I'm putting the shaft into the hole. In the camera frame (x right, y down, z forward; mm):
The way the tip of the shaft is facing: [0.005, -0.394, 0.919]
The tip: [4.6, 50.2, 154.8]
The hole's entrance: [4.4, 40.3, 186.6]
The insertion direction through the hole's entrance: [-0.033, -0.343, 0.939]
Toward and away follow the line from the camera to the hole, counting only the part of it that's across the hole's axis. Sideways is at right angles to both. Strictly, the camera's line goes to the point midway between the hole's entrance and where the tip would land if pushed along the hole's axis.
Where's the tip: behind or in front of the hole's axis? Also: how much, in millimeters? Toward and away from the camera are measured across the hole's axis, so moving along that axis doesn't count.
in front, 2 mm
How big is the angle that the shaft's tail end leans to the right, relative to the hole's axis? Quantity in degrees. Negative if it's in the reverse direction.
-2
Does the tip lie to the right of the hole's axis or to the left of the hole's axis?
left
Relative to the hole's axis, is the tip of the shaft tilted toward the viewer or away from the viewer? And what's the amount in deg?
toward, 3°
